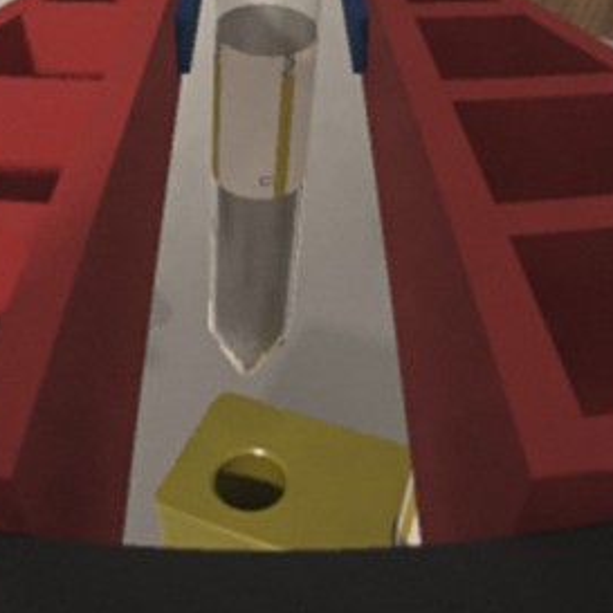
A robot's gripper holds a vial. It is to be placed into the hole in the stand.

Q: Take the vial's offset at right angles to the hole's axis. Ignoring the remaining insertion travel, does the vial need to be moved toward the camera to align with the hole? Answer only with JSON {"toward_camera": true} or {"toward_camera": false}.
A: {"toward_camera": true}

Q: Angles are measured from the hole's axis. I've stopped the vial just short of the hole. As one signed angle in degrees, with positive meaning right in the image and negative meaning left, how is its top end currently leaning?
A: 2°
